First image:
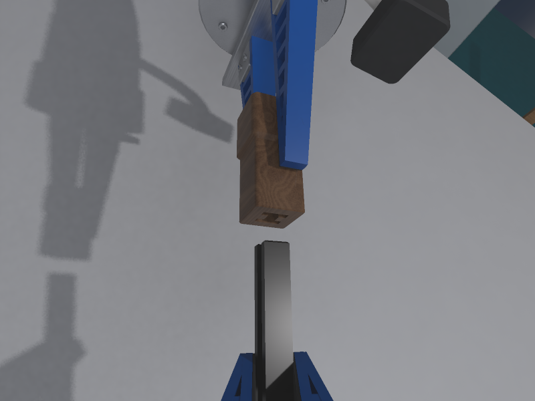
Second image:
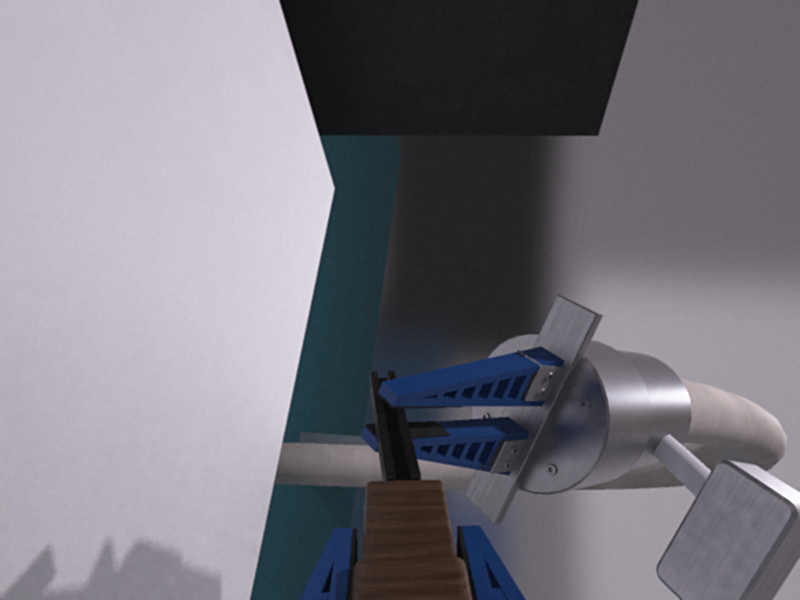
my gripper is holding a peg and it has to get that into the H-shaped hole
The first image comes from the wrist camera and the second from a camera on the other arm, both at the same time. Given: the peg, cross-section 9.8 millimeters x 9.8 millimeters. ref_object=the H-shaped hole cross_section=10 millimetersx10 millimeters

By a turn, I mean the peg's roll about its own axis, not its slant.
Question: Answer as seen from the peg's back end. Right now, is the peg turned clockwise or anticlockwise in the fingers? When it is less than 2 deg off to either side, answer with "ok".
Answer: Clockwise
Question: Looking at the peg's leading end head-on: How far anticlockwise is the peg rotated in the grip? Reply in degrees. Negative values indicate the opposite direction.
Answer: +21
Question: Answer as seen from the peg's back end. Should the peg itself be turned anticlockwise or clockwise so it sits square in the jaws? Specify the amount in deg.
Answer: Anticlockwise, 21 deg
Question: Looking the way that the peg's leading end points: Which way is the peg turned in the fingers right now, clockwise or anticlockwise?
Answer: Clockwise
